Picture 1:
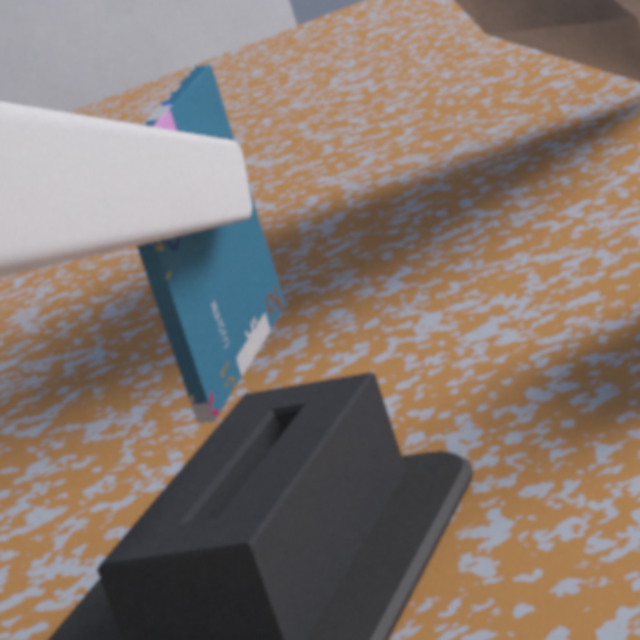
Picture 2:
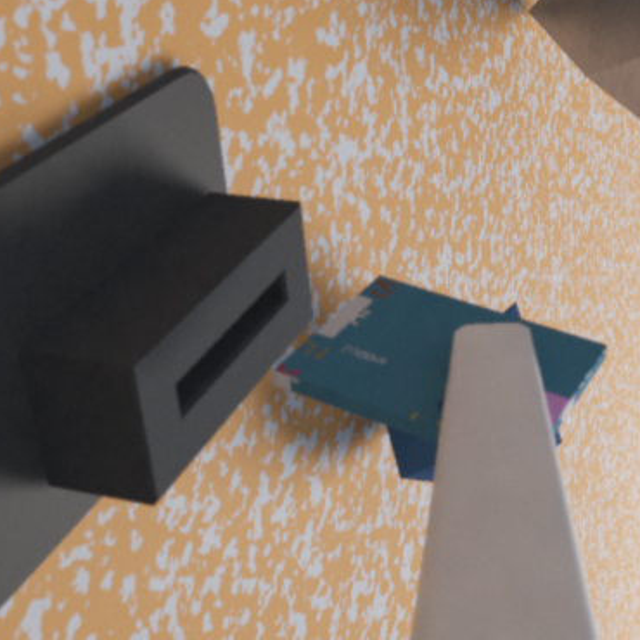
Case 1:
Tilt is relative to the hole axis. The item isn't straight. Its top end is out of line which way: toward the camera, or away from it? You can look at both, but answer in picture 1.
toward

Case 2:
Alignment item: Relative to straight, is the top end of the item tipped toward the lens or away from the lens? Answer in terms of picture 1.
The top end is tipped 9.9° toward the lens.

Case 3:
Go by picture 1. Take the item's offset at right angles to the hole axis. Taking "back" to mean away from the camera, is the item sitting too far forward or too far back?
too far back

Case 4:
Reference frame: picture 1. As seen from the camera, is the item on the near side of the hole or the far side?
far

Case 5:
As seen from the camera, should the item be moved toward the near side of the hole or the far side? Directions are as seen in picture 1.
near

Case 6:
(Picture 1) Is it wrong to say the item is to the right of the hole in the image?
No

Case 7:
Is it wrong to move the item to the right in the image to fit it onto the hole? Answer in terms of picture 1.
Yes
